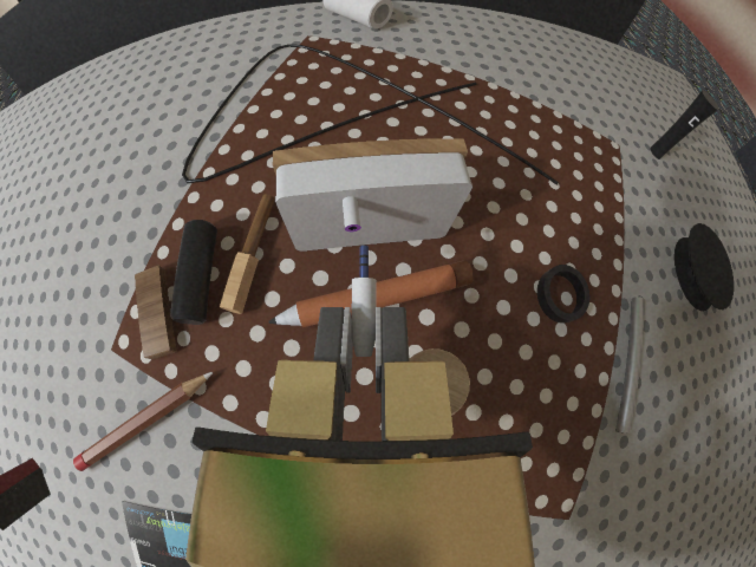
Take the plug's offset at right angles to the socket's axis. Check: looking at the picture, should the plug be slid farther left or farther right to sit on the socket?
Farther left
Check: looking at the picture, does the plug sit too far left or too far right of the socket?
Too far right
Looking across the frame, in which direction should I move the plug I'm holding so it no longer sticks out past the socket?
To the left.
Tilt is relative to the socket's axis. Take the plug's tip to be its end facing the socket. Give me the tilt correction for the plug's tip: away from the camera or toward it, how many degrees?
Away from the camera, 7°
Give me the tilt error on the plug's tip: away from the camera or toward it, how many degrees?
Toward the camera, 7°
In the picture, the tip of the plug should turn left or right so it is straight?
left
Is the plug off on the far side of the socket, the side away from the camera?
No
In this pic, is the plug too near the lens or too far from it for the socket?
Too near
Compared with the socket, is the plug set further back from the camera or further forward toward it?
Further forward
